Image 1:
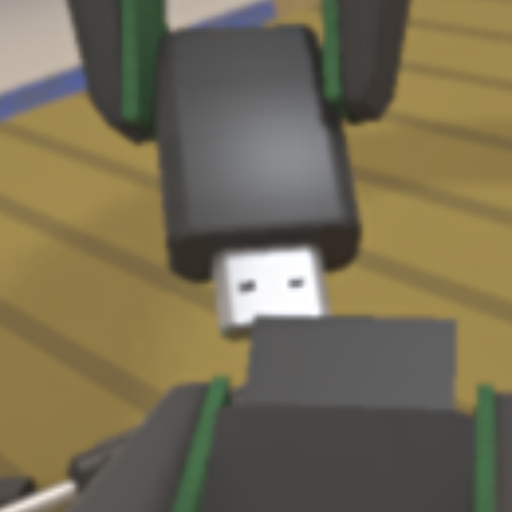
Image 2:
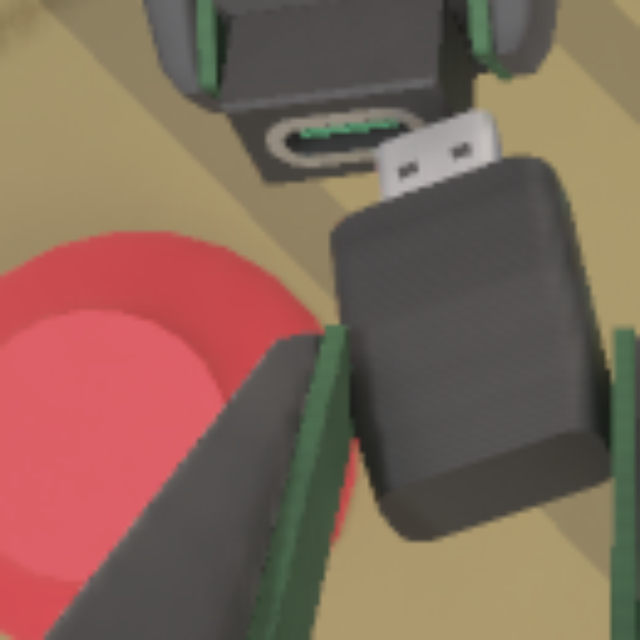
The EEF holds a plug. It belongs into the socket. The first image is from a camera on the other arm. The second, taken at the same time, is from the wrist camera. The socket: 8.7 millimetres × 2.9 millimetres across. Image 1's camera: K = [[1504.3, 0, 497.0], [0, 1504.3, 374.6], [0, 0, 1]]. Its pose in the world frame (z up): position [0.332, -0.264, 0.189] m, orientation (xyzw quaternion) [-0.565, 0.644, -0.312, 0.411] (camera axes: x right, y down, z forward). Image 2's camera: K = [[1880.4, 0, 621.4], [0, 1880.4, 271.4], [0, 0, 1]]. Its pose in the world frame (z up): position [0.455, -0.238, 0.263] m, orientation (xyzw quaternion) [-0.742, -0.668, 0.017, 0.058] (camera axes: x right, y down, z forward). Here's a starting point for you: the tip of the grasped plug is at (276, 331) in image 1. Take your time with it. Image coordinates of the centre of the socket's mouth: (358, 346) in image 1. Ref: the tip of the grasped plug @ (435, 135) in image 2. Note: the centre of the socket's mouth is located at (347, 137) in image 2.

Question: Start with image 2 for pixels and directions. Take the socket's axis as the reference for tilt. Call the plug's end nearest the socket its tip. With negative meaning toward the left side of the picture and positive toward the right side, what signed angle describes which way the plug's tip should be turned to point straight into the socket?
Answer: +10°

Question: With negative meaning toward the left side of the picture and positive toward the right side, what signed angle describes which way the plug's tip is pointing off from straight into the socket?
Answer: -10°
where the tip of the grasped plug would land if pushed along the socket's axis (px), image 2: (435, 124)
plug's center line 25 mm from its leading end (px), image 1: (242, 76)
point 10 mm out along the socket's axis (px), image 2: (334, 262)
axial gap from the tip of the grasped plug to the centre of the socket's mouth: 0.9 mm

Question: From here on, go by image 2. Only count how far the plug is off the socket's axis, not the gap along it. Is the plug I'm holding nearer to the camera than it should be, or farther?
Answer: It's nearer than it should be.

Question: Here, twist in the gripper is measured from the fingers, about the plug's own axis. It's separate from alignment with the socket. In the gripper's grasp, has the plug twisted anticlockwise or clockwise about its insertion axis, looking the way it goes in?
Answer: Anticlockwise

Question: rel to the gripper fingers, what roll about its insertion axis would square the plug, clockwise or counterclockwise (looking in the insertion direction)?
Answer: clockwise
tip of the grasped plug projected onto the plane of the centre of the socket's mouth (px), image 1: (275, 341)

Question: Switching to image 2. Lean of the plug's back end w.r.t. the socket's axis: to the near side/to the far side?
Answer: near side

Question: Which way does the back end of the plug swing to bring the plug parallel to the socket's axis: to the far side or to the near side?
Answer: far side
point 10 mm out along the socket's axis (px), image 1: (366, 239)

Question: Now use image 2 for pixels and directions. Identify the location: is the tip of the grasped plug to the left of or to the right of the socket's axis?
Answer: right

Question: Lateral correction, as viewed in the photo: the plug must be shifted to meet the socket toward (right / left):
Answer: Left
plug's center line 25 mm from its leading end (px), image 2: (491, 449)
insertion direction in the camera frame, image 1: [-0.01, 0.84, -0.54]

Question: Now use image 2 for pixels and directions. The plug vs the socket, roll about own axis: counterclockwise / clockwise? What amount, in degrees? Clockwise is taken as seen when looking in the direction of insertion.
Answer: counterclockwise, 6°

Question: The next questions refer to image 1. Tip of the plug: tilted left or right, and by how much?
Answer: Right by 12°

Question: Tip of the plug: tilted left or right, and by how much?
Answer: Right by 12°

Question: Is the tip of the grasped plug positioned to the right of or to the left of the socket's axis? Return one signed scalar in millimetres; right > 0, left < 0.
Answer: -6.1

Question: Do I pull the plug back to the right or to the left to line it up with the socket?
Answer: right
